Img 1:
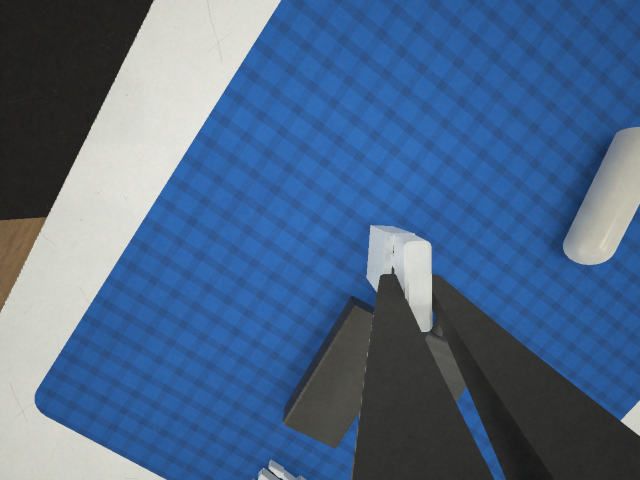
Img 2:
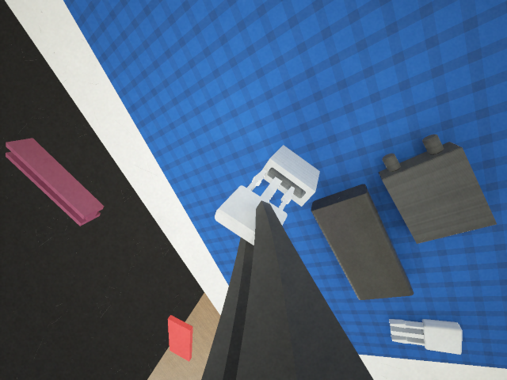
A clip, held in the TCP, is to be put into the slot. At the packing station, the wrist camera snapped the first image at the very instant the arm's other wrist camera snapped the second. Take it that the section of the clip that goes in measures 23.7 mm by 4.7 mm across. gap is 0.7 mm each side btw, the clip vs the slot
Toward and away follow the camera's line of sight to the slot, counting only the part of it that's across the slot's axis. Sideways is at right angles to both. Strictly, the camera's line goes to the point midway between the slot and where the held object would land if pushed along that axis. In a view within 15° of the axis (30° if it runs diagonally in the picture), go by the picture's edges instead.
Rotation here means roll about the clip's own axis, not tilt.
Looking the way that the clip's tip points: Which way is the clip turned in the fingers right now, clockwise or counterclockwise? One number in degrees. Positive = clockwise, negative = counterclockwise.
-4
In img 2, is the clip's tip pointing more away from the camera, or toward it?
away
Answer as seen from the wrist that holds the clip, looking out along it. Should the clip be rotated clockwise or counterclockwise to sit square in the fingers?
clockwise
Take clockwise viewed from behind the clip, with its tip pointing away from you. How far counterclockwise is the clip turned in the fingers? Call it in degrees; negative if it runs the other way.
4
